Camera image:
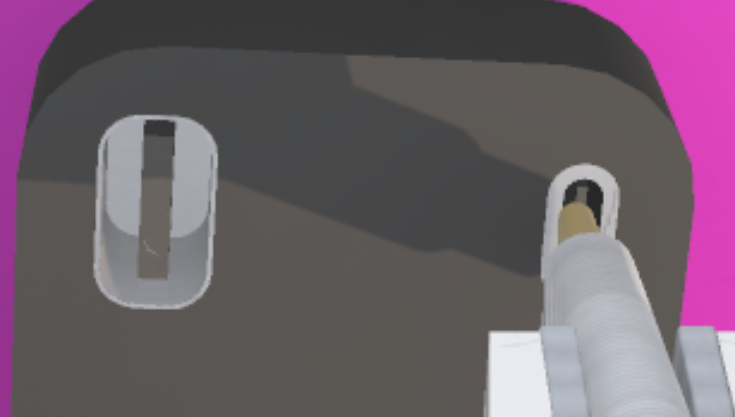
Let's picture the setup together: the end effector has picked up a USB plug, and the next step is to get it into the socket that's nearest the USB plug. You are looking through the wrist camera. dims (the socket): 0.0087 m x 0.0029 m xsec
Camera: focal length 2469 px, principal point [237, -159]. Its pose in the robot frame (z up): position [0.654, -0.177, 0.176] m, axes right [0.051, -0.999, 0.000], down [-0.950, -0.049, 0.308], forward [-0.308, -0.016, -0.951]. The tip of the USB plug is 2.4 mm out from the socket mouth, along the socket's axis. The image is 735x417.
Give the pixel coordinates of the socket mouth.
[579, 232]

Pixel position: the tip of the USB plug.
[573, 254]

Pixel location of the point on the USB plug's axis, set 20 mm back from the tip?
[615, 387]

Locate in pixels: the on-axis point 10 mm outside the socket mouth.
[598, 299]

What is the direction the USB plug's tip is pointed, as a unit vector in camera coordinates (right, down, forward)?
[0.00, -0.27, 0.96]

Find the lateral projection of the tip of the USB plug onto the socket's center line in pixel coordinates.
[584, 248]

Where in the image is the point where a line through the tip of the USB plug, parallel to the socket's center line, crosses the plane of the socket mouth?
[569, 238]

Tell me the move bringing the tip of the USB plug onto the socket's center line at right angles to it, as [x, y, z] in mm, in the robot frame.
[0.5, -0.7, 0.0]

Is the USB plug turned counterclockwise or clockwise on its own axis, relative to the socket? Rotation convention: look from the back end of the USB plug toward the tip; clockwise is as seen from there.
Counterclockwise

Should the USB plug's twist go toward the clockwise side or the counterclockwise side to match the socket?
clockwise

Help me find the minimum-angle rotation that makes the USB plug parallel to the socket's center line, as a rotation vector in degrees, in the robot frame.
[0, -3, 0]

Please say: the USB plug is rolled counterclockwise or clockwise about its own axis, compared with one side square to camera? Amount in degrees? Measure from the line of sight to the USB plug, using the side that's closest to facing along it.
Clockwise, 18 deg

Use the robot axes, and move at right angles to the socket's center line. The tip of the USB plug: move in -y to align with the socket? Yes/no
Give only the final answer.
Yes

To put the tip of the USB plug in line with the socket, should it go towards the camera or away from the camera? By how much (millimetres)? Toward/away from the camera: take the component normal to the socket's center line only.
Towards, 0.3 mm

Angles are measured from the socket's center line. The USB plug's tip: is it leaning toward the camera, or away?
away

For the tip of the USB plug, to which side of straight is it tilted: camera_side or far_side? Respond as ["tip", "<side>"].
["tip", "far_side"]
